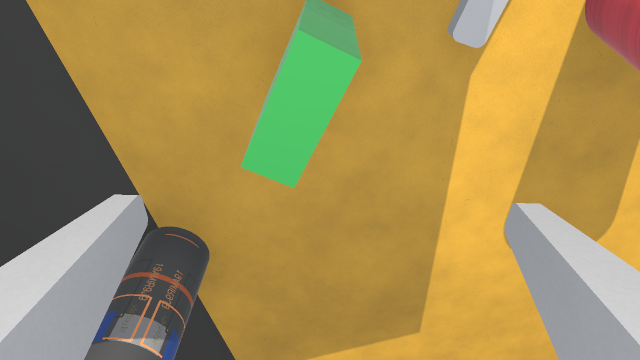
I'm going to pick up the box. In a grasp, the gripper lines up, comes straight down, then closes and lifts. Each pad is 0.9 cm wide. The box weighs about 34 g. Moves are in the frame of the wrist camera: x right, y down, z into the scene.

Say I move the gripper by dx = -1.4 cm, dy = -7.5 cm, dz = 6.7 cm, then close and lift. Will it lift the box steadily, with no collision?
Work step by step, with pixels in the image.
Open fingertips: (184, 13) and (396, 16)
Their height above the table: 5.8 cm
Way in: clear.
The fingers overlap it by 2.3 cm from their tips.
They meet a corner or a slope.
That's too steep for friction to hold.
Answer: No

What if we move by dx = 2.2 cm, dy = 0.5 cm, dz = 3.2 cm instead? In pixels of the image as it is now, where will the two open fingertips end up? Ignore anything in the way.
(258, 215) and (531, 221)

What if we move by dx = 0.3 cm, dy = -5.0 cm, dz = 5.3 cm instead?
(216, 64) and (448, 68)

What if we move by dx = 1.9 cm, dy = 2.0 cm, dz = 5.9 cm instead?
(260, 248) and (483, 254)

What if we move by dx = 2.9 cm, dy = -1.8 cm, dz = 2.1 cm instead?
(275, 142) and (573, 148)

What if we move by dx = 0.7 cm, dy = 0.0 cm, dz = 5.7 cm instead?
(229, 197) and (456, 201)

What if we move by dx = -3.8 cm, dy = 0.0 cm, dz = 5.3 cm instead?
(105, 197) and (337, 202)

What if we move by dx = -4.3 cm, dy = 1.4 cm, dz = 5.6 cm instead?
(98, 232) and (325, 237)

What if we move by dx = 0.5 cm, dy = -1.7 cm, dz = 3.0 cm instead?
(201, 147) and (476, 152)
